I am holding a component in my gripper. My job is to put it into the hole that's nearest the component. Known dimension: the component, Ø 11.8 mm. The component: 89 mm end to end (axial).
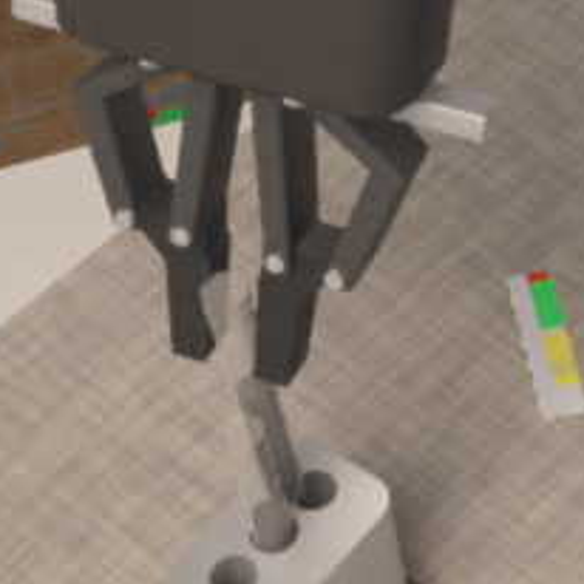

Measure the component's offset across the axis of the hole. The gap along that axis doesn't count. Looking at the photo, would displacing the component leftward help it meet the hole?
No
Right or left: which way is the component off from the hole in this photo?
It's off to the left.
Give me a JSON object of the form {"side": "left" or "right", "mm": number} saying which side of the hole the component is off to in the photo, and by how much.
{"side": "left", "mm": 7.8}
